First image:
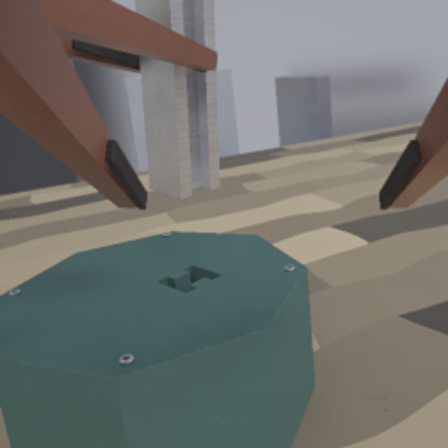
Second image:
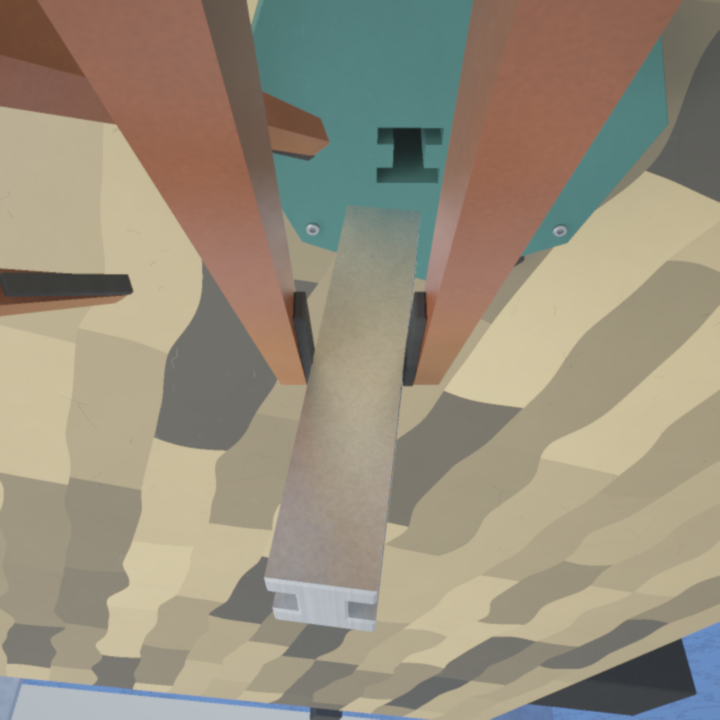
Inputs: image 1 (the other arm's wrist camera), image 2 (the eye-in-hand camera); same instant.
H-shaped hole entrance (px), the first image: x=189, y=278
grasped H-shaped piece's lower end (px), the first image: x=185, y=188
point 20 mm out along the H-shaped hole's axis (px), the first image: x=183, y=234
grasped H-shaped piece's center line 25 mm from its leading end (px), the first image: x=181, y=125
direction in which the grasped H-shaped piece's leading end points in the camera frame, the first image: [0.00, 0.94, 0.33]
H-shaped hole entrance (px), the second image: x=408, y=156
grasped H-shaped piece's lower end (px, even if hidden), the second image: x=383, y=235
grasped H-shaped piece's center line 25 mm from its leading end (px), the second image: x=372, y=299
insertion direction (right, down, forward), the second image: [0.01, -0.77, 0.63]
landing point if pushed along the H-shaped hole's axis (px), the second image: x=381, y=148
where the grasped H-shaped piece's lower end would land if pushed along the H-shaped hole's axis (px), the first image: x=197, y=285
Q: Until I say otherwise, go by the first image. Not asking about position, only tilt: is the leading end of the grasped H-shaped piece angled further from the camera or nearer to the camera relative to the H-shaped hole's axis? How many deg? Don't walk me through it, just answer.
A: 6° further
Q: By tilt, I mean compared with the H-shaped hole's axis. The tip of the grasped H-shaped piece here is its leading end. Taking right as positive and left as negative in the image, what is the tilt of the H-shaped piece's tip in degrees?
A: -4°
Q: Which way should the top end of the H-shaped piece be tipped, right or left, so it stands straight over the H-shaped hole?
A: It should be tipped left.
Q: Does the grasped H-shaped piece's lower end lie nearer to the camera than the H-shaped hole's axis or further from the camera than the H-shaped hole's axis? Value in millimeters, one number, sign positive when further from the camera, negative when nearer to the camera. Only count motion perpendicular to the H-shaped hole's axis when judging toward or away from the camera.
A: -8.7
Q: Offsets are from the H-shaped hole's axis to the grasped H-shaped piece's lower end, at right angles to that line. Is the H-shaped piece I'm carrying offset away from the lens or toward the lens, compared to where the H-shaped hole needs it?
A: It's offset toward the lens.
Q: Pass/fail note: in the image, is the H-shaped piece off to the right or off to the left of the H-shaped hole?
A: Off to the right
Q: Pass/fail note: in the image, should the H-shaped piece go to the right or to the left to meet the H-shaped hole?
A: To the left
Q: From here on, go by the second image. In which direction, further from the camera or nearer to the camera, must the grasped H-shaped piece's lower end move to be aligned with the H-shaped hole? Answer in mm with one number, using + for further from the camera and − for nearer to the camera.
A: 3.5
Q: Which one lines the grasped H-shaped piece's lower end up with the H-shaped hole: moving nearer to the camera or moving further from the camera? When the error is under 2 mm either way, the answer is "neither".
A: further
